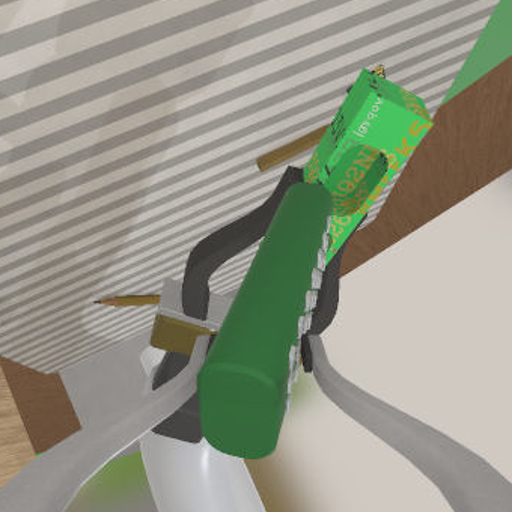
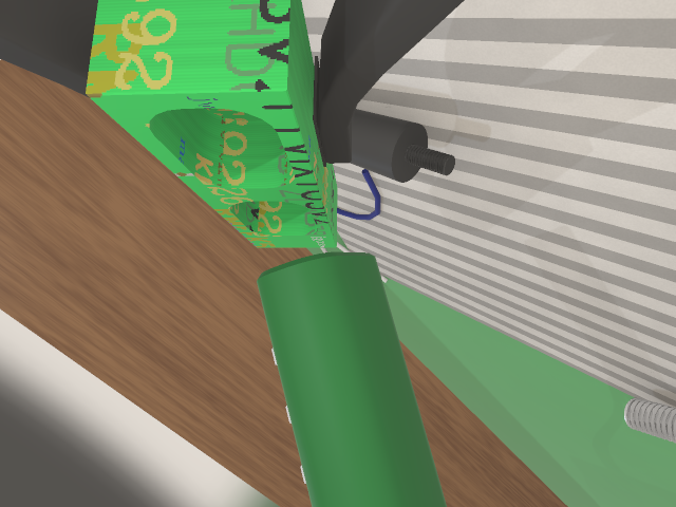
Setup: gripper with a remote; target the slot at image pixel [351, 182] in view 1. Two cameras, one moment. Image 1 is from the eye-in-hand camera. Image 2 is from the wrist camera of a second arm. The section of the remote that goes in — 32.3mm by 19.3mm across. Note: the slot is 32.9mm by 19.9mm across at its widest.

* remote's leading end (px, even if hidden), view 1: (307, 220)
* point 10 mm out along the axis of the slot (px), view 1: (354, 197)
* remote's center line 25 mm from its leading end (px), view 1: (296, 251)
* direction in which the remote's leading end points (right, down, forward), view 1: [0.23, -0.61, 0.75]
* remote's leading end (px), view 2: (318, 263)
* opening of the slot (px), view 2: (277, 220)
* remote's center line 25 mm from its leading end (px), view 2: (348, 374)
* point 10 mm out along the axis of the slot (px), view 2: (275, 257)
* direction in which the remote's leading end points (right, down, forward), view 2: [-0.26, -0.95, 0.14]
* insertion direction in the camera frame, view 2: [0.01, -0.98, 0.20]
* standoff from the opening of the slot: 1.43 cm
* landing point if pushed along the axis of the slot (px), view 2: (320, 202)
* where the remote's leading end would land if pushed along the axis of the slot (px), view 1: (305, 199)
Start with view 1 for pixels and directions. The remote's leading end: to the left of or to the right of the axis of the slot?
left
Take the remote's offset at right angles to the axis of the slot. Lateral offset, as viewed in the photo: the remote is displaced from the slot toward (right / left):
Left
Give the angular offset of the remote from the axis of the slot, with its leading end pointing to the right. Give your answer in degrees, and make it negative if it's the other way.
10
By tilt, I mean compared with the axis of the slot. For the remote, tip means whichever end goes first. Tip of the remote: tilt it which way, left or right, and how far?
10° to the left
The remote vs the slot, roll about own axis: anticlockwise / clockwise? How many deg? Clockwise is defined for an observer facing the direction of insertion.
anticlockwise, 25°
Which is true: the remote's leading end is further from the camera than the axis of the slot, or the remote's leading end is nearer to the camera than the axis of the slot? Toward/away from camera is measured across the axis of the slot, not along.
further
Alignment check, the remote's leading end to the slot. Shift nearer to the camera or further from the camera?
nearer
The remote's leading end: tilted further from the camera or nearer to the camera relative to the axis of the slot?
further
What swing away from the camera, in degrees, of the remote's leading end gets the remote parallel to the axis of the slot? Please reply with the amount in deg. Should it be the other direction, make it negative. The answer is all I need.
-13
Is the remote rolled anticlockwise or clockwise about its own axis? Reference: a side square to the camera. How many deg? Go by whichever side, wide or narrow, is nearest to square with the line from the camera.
anticlockwise, 13°
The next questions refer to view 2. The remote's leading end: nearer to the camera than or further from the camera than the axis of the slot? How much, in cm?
nearer, 1.69 cm
